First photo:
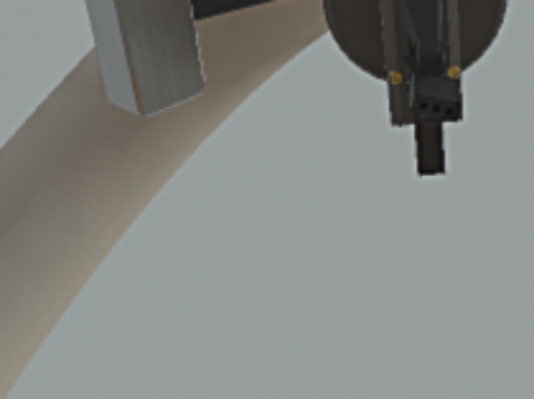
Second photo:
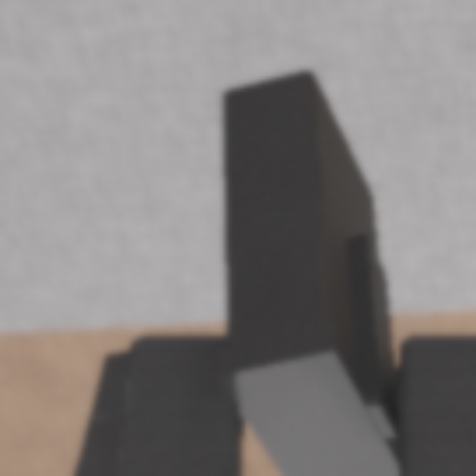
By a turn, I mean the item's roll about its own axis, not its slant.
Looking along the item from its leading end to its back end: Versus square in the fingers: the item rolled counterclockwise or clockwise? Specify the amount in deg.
clockwise, 17°

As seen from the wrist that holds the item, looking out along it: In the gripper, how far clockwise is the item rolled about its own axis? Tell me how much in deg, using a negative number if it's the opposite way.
-17

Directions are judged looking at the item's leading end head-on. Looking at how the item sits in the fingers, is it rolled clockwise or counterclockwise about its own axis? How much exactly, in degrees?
clockwise, 17°

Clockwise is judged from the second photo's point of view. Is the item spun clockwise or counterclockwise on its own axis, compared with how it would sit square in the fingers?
counterclockwise
